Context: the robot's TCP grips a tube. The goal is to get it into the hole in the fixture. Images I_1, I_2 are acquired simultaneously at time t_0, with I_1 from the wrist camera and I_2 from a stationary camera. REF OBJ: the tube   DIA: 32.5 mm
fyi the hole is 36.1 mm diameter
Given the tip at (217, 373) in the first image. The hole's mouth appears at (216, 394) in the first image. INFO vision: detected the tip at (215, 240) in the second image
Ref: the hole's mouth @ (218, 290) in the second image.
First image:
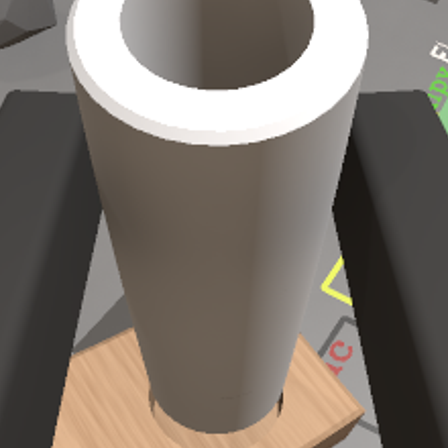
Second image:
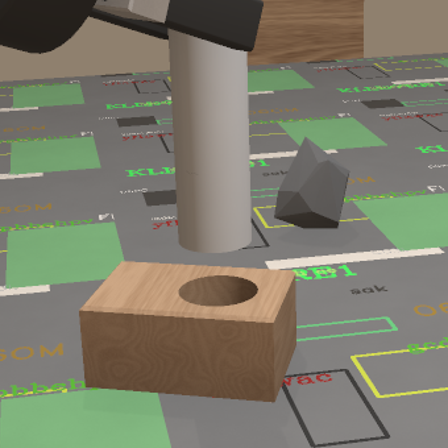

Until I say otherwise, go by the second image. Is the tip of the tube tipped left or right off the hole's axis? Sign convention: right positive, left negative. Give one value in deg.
0
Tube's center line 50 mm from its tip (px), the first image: (217, 298)
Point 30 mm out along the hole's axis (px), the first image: (215, 363)
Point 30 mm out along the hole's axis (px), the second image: (215, 227)
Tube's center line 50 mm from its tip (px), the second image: (211, 130)
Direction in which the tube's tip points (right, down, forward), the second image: [0.03, 0.94, 0.34]
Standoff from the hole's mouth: 24.5 mm
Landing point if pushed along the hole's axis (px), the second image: (217, 291)
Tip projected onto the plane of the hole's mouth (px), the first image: (217, 397)
